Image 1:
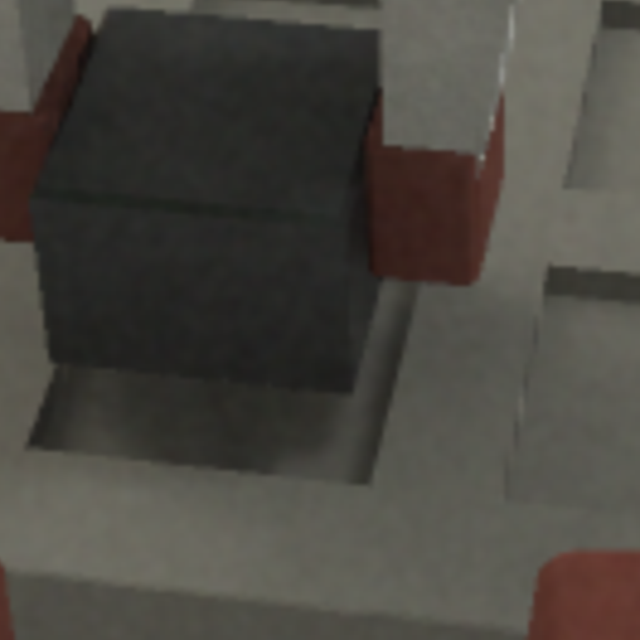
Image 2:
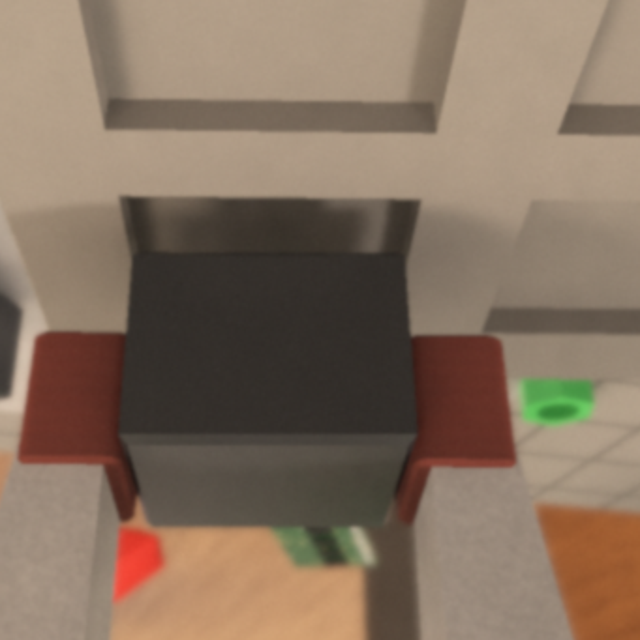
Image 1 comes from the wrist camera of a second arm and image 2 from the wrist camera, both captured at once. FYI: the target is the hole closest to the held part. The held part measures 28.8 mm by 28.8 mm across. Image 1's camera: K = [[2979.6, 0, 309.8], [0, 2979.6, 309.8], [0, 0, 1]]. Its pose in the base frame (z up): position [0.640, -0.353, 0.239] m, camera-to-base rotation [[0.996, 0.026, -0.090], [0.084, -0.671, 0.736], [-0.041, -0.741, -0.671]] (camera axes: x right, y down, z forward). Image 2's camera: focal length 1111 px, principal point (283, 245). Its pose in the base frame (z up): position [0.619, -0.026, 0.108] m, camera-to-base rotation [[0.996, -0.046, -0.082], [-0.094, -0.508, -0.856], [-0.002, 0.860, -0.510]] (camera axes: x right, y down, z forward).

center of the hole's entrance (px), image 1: (232, 347)
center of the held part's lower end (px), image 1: (232, 283)
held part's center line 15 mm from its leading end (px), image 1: (224, 162)
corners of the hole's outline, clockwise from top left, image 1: (109, 222), (428, 253), (369, 486), (25, 448)
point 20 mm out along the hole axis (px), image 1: (220, 189)
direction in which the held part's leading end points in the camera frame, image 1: [0.03, 0.74, 0.67]
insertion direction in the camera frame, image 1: [0.04, 0.74, 0.67]
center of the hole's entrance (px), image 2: (269, 271)
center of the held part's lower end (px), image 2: (268, 311)
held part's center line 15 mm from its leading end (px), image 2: (268, 432)
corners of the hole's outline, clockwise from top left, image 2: (118, 195), (421, 199), (391, 332), (145, 330)
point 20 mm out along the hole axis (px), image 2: (267, 426)
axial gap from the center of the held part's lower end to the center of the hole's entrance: 7 mm
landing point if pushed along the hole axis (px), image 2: (268, 262)
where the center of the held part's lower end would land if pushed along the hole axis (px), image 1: (236, 333)
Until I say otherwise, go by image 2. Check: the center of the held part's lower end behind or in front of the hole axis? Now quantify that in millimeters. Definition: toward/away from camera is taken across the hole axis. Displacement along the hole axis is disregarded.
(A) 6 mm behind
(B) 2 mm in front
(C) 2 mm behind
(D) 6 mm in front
B
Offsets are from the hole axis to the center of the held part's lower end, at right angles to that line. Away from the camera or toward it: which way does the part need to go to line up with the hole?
away
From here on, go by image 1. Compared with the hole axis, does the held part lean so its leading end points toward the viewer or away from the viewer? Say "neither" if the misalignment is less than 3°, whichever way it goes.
neither
